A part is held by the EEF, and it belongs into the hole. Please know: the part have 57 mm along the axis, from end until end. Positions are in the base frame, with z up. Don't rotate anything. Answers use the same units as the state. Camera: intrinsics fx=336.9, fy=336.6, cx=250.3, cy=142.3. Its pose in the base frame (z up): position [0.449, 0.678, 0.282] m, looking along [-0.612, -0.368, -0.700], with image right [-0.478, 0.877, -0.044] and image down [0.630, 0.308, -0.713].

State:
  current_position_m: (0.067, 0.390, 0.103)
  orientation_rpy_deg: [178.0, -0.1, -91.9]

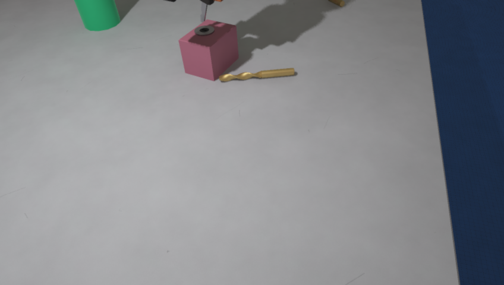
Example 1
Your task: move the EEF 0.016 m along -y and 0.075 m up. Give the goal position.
(0.067, 0.374, 0.178)
